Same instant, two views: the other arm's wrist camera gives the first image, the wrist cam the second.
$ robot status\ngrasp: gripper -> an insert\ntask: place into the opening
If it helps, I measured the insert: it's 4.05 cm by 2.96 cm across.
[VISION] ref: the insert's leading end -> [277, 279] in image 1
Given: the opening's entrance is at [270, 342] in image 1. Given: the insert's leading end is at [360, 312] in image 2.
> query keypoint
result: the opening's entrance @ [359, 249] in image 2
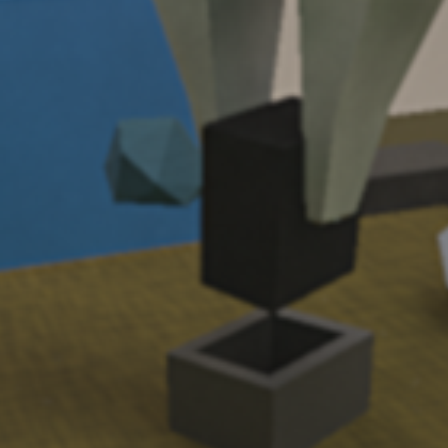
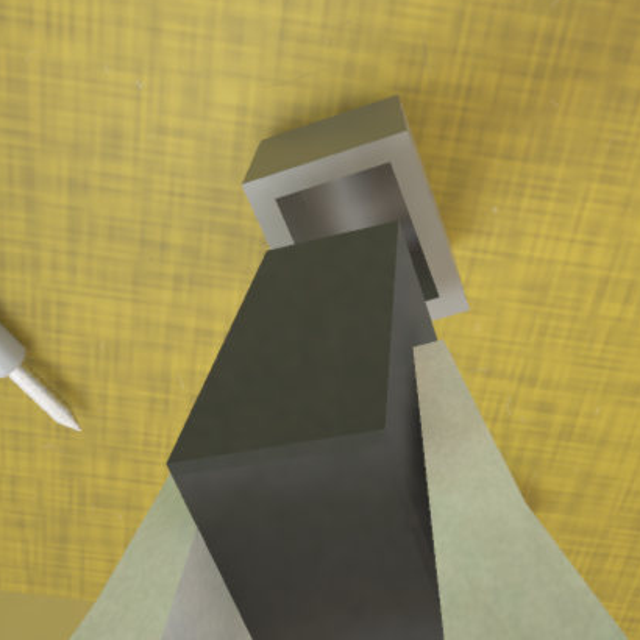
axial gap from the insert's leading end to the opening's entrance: 20.9 mm

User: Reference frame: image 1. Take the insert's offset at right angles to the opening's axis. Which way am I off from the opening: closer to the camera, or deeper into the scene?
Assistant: Deeper into the scene.
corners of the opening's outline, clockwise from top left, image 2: [274, 198], [390, 161], [439, 297], [331, 329]
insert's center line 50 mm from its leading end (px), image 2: [323, 563]
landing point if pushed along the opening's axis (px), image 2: [359, 257]
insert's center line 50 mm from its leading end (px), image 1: [287, 122]

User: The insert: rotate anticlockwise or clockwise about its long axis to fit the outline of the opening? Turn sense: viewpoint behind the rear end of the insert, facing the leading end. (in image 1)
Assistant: anticlockwise

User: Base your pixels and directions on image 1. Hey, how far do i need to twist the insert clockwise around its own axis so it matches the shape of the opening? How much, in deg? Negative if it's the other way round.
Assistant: -2
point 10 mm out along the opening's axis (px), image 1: [271, 313]
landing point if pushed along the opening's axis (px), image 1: [276, 340]
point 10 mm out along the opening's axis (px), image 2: [359, 273]

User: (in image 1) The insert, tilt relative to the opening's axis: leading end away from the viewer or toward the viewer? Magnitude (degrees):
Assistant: away, 6 deg

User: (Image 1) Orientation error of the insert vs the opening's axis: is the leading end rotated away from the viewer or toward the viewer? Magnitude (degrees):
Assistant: away, 6 deg

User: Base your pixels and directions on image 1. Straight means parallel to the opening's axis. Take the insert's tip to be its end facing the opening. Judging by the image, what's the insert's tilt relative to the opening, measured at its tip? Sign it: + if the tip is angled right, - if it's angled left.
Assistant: -3°

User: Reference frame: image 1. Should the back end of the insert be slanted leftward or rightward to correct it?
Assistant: It should be slanted leftward.
